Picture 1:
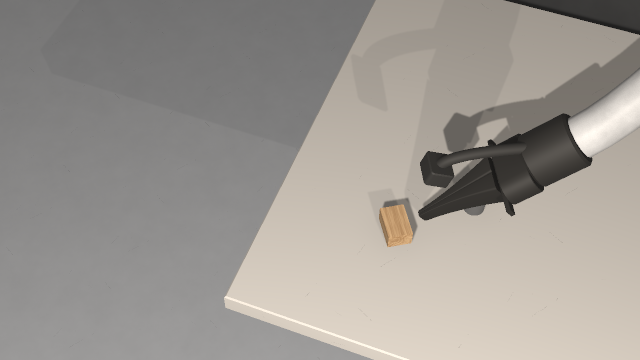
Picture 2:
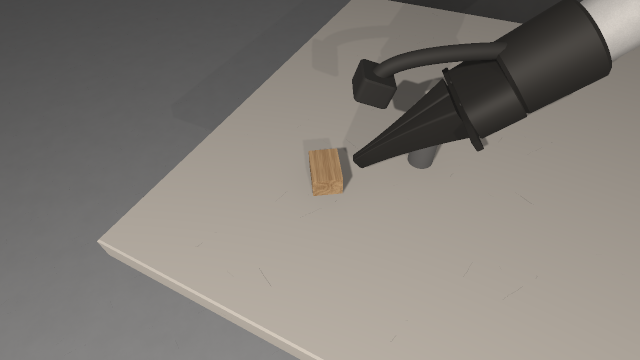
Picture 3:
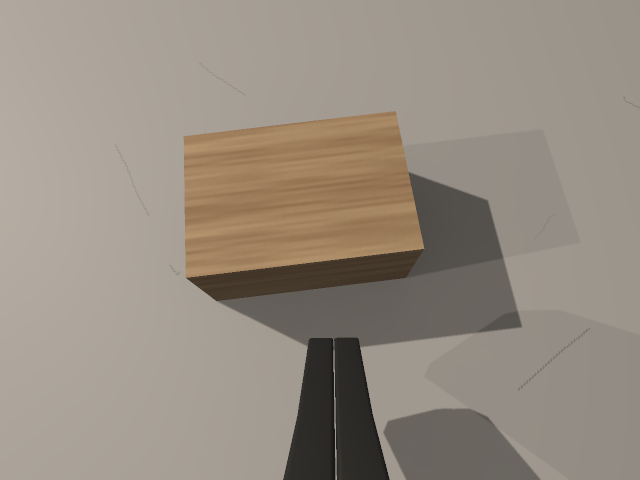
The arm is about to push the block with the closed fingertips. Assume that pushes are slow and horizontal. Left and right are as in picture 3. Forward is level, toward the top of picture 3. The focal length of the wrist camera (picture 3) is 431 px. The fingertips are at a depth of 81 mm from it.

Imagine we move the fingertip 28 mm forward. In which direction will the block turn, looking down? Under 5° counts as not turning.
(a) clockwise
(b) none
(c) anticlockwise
c

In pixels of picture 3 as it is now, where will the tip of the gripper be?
(330, 223)

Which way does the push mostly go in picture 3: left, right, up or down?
up

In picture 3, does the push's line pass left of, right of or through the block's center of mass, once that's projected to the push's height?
Right of it

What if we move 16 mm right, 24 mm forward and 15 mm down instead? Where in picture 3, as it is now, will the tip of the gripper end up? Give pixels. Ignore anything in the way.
(399, 262)
